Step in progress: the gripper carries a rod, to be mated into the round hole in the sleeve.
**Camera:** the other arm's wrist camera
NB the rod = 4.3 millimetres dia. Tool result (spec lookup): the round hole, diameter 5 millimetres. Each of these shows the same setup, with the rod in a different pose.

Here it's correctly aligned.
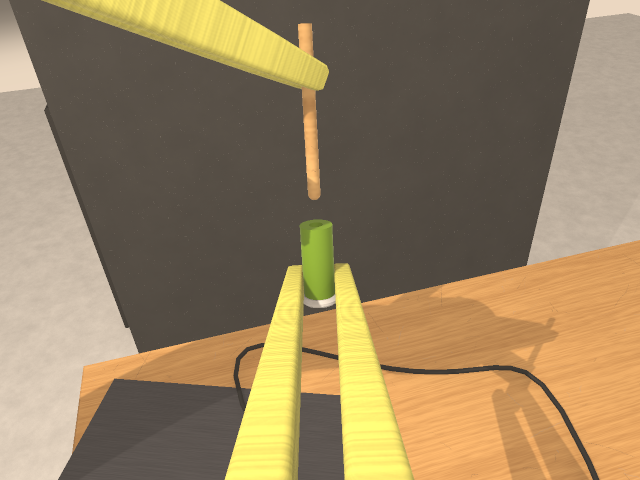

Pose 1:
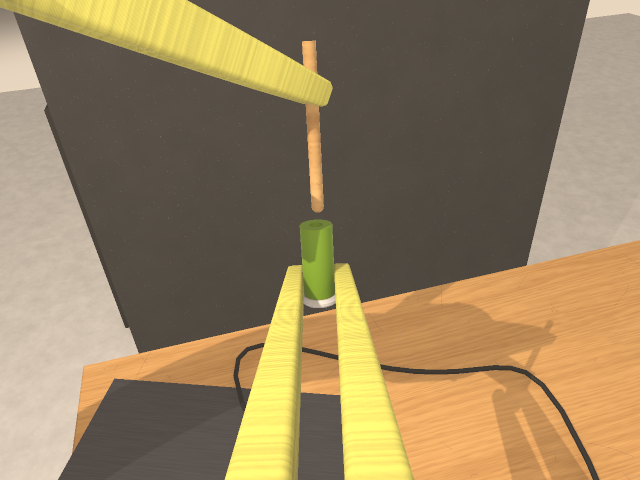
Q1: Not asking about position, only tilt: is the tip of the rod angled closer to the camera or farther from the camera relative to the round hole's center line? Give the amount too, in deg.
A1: 0 deg
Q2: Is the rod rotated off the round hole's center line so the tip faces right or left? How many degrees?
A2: 0 deg
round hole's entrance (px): (315, 224)
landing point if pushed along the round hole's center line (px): (318, 223)
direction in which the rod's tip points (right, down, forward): [0.05, 0.93, 0.35]

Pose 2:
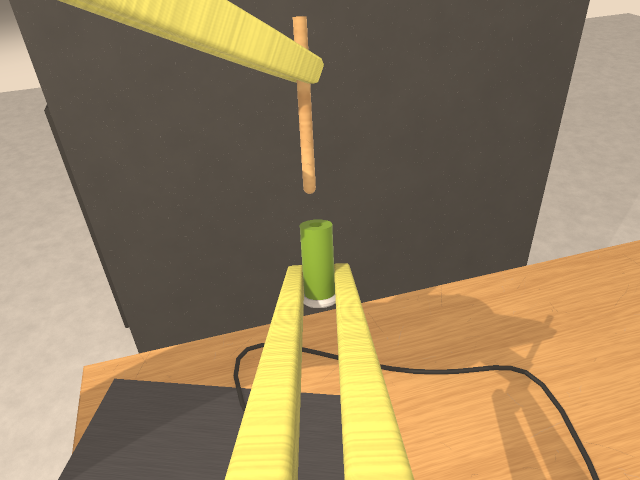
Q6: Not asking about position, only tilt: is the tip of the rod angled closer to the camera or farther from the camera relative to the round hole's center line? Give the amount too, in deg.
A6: 0 deg
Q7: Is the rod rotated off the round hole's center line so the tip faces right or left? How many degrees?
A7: 0 deg
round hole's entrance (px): (315, 224)
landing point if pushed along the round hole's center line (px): (311, 224)
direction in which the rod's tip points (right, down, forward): [0.05, 0.93, 0.35]

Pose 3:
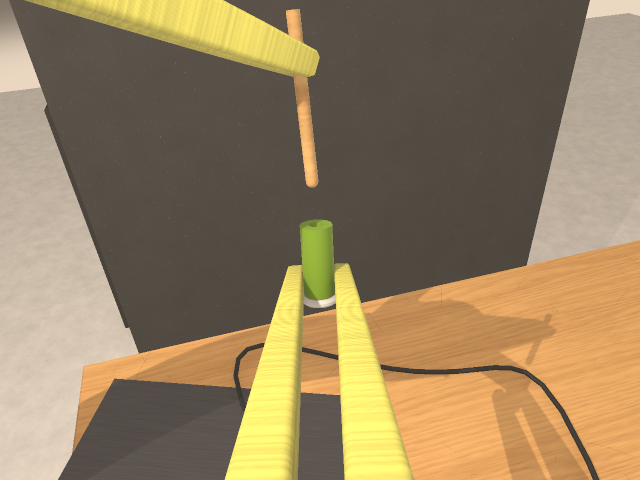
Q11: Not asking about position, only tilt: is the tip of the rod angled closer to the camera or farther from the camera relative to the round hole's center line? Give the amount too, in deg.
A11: 1 deg farther
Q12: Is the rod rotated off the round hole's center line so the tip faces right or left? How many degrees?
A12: 3 deg right
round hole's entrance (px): (315, 224)
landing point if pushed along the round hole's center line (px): (314, 223)
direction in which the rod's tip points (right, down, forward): [0.10, 0.92, 0.37]

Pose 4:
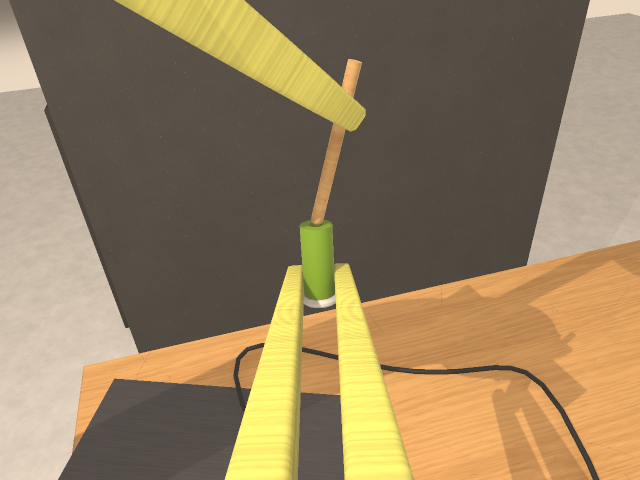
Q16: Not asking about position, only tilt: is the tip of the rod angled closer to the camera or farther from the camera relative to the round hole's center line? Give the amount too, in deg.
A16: 9 deg farther
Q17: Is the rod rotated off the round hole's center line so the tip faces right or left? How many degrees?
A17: 15 deg left
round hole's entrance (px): (315, 224)
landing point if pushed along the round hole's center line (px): (316, 224)
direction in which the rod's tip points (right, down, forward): [-0.21, 0.85, 0.47]

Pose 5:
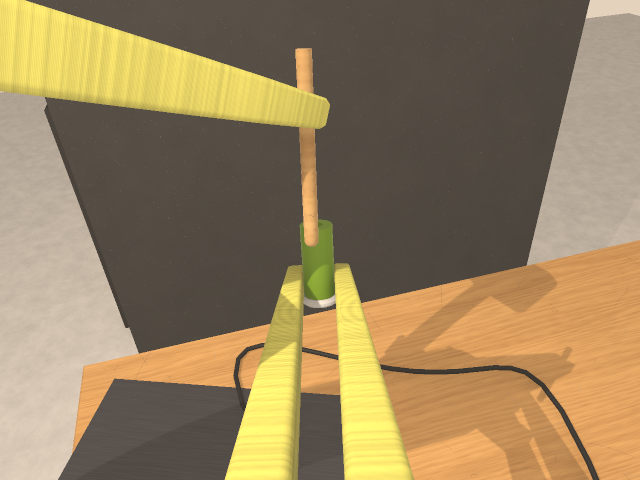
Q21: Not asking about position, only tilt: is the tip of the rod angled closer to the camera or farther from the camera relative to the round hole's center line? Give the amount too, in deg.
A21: 3 deg farther
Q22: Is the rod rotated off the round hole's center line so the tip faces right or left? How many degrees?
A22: 1 deg left
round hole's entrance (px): (315, 224)
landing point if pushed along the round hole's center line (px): (312, 252)
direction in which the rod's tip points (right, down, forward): [0.03, 0.92, 0.40]

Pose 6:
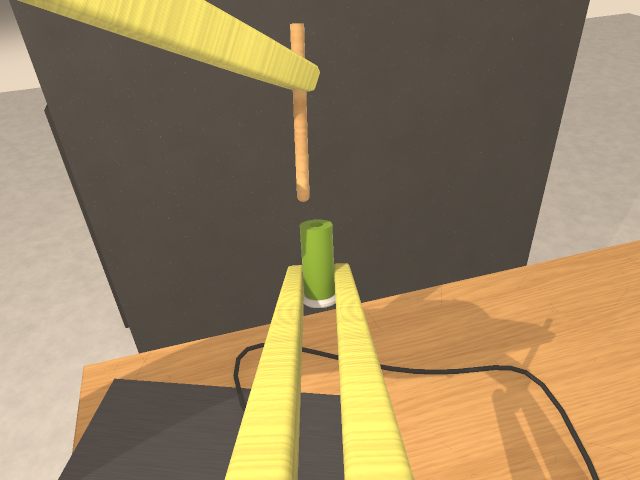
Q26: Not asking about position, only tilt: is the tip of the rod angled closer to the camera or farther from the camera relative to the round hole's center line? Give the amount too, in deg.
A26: 1 deg closer
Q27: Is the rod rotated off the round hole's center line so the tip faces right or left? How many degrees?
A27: 1 deg left
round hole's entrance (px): (315, 224)
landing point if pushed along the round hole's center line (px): (305, 226)
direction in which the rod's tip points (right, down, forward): [0.02, 0.94, 0.34]

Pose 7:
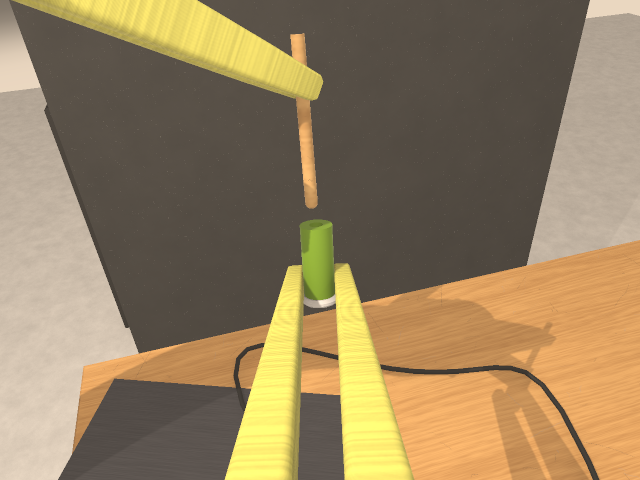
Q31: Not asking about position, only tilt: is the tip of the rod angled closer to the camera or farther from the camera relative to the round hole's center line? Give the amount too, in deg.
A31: 2 deg farther
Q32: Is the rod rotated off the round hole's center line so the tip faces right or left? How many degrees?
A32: 1 deg right
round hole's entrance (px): (315, 224)
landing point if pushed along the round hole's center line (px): (312, 225)
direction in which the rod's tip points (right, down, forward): [0.07, 0.92, 0.39]
